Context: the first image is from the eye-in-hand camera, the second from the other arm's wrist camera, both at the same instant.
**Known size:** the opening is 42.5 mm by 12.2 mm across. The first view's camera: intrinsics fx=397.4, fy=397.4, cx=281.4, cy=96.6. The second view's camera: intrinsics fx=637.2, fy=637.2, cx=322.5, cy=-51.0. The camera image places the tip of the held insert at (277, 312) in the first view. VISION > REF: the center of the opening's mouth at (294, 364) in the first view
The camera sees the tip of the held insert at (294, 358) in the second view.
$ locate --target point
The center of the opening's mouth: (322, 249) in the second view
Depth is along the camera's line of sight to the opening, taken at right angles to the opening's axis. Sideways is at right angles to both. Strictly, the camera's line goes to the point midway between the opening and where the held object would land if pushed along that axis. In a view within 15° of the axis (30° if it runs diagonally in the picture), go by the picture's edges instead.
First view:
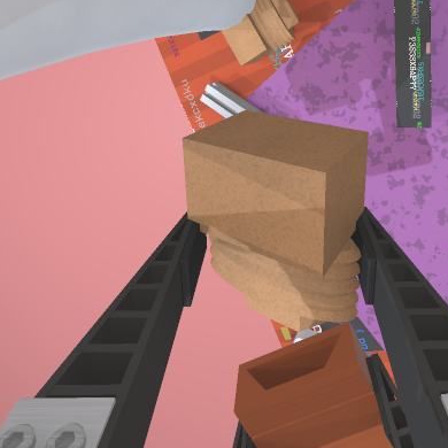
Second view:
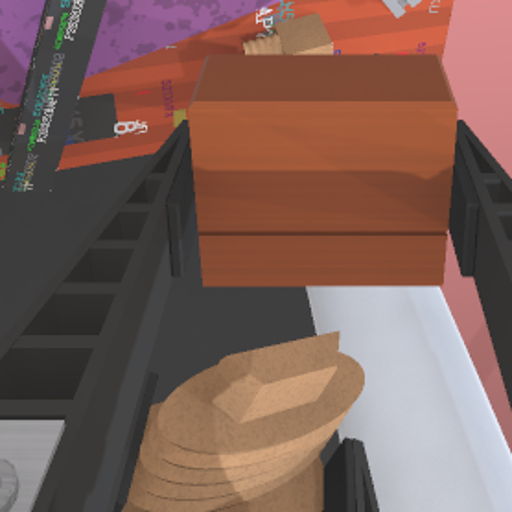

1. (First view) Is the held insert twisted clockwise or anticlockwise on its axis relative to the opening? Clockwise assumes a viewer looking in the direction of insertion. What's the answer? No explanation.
clockwise
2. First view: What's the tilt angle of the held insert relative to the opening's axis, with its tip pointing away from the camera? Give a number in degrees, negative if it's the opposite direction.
12
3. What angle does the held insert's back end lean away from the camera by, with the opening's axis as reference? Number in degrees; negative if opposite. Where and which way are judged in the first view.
-12
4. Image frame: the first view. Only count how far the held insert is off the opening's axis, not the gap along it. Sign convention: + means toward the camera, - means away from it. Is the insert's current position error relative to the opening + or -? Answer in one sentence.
The error is +.
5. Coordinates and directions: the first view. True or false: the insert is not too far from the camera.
True
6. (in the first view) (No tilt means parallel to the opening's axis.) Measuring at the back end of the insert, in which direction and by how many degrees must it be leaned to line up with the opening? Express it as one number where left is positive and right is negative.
+23°
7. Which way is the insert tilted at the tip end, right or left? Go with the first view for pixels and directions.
Left
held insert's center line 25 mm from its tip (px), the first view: (277, 251)
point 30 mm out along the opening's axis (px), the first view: (259, 305)
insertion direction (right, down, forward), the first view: [0.43, 0.88, 0.22]
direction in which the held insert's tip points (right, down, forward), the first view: [0.00, 0.96, 0.26]
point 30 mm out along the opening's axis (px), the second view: (322, 347)
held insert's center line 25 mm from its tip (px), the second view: (250, 428)
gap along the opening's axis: 27.8 mm
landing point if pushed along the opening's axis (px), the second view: (292, 265)
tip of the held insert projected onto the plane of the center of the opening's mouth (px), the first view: (310, 368)
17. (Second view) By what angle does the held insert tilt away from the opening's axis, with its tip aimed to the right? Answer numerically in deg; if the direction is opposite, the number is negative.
26
